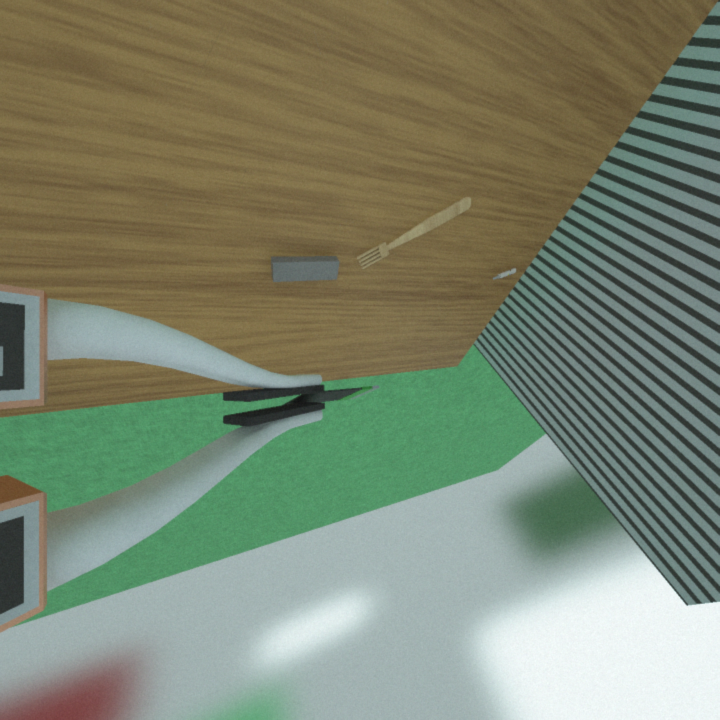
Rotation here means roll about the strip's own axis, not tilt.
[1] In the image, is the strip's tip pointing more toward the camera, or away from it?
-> Away

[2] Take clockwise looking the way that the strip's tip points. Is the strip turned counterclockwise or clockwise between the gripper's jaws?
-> Counterclockwise

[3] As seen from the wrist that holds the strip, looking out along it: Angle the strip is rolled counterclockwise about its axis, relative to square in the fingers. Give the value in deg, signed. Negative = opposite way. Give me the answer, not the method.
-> 19.0

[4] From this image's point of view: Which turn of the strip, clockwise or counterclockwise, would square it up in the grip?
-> Clockwise

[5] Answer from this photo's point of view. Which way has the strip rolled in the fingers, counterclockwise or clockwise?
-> Counterclockwise
